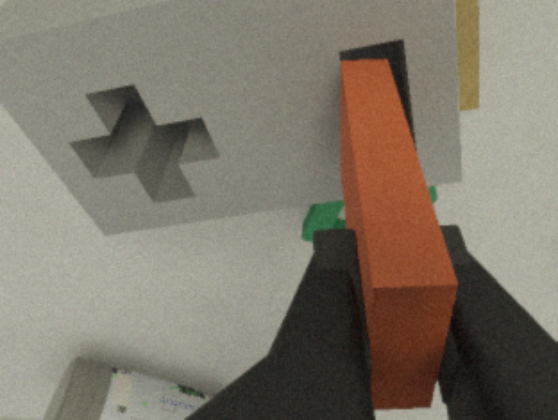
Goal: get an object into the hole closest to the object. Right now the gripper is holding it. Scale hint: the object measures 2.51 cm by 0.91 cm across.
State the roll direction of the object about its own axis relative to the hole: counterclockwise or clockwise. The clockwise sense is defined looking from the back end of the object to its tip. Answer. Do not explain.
Clockwise

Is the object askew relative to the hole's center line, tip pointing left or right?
Left

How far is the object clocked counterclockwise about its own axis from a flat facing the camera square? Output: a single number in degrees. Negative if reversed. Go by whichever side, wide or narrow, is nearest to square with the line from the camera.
-11

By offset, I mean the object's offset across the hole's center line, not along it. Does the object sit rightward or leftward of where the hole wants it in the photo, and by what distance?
Leftward, 4.2 mm

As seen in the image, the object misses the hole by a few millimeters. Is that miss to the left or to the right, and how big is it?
To the left, 4.2 mm

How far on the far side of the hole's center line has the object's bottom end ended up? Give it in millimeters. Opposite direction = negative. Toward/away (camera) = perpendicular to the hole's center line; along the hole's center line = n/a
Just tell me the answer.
0.3

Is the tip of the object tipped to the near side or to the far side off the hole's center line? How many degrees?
Far side, 5 deg

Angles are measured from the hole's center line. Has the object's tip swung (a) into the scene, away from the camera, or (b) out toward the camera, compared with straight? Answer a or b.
a
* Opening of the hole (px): (380, 107)
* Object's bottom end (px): (361, 117)
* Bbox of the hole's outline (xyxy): [338, 38, 417, 163]
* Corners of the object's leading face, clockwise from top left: (340, 60), (387, 59), (380, 166), (340, 167)
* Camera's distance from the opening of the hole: 11.2 cm
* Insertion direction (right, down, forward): [0.02, -0.72, 0.70]
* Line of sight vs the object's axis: 30 deg
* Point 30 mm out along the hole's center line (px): (392, 206)
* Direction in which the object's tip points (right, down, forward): [-0.03, -0.65, 0.76]
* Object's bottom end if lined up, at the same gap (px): (381, 114)
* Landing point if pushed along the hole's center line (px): (361, 110)
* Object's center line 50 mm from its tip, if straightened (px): (376, 321)
